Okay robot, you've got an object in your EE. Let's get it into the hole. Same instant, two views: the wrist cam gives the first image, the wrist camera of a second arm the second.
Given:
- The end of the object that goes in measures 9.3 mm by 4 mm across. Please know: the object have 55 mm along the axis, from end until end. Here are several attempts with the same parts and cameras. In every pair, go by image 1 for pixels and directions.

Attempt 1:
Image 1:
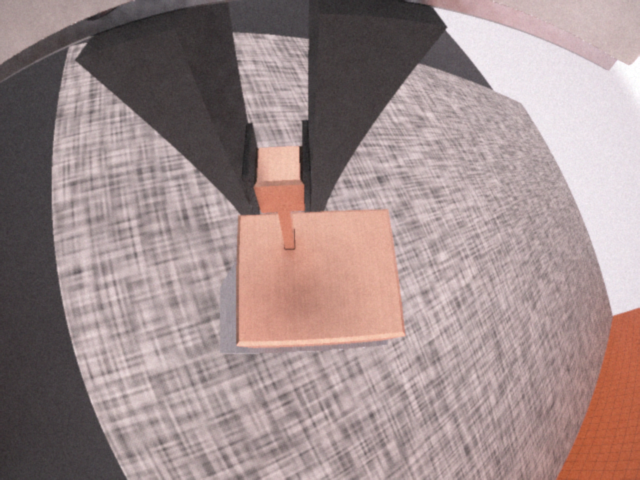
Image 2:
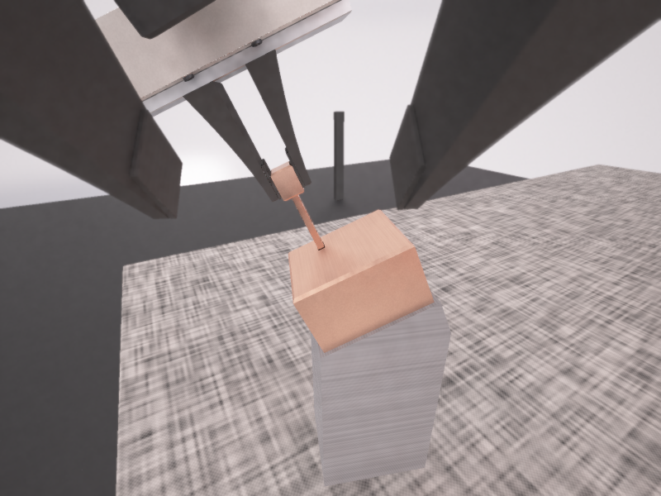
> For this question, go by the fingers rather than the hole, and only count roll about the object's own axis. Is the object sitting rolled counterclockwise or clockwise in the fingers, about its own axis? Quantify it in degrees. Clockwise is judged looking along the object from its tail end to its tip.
0°
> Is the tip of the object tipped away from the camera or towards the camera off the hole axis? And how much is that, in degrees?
0°
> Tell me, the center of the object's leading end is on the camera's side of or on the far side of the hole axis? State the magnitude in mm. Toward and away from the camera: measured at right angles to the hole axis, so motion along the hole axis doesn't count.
0 mm

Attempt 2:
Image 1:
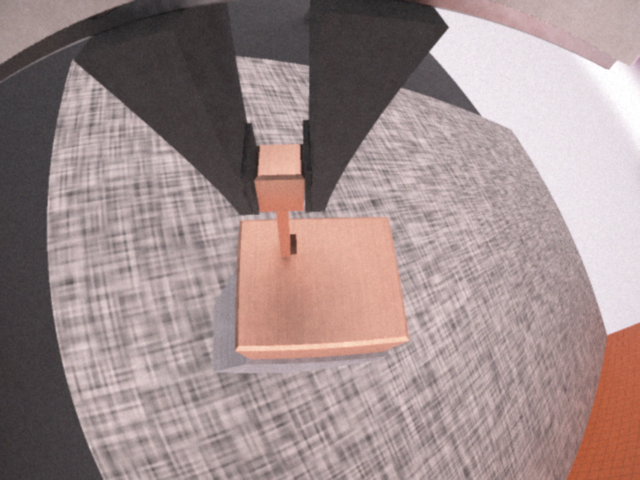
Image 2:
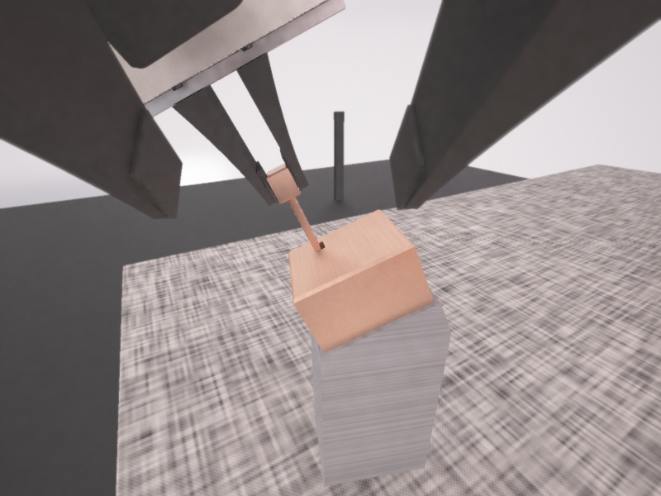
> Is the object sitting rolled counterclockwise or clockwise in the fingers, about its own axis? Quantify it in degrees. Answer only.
0°
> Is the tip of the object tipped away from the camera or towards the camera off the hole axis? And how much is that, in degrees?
0°
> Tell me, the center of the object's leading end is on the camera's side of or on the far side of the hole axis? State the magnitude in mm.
2 mm to the camera's side

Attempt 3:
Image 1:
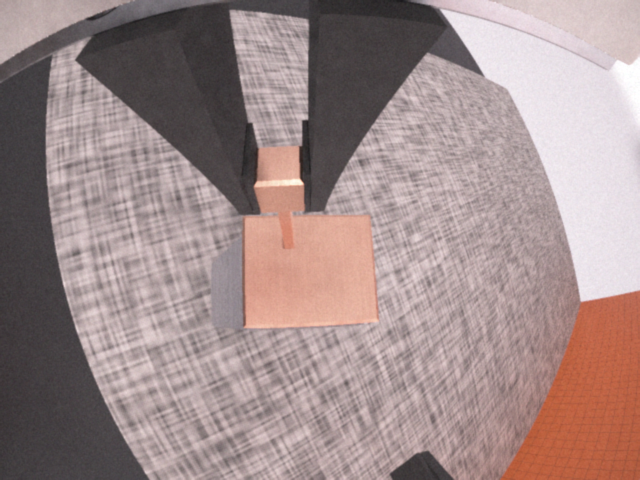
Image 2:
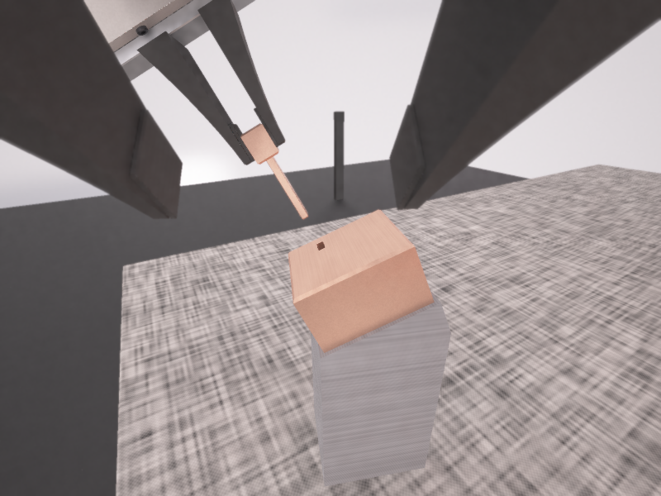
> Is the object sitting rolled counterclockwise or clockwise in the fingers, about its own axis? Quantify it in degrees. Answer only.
0°
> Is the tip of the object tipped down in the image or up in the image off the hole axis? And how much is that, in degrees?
7° down
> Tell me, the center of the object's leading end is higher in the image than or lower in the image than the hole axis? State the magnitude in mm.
6 mm lower
